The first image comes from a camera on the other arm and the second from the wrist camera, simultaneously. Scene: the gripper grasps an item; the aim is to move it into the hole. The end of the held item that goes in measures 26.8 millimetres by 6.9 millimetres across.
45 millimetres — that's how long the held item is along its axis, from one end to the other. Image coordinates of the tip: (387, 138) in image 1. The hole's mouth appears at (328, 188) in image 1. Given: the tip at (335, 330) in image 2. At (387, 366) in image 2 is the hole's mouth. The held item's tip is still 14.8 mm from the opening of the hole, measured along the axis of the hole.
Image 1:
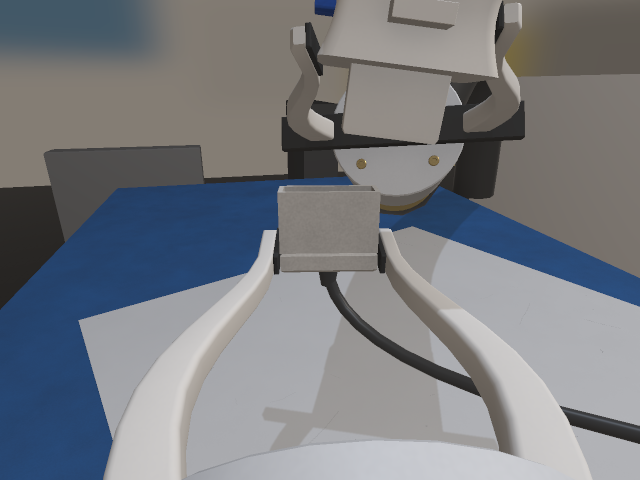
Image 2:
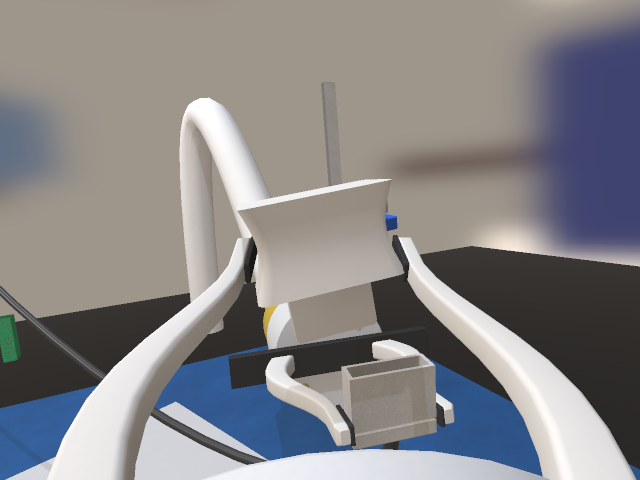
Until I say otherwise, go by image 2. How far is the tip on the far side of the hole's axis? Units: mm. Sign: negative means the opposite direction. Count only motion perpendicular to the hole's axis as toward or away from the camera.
-3.6
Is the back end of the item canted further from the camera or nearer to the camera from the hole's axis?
Nearer
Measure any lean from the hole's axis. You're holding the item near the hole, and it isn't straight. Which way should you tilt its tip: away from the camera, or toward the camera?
toward
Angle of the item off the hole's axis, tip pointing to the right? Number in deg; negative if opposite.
7
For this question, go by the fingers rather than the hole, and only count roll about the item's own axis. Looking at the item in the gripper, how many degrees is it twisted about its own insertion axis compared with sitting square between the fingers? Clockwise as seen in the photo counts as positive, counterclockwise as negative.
-10°
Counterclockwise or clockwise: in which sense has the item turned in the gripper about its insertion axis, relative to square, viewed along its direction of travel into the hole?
Counterclockwise
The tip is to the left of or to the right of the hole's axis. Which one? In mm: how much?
Left, 16.5 mm
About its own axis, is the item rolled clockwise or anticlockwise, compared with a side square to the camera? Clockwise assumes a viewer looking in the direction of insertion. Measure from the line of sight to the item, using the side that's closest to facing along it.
Anticlockwise
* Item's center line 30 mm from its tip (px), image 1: (408, 20)
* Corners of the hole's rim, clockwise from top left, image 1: (283, 186), (371, 185), (375, 190), (282, 191)
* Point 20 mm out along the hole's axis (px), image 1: (328, 118)
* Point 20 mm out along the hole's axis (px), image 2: (385, 309)
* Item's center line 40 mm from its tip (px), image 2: (312, 209)
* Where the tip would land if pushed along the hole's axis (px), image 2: (338, 372)
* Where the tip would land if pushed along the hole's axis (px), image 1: (385, 189)
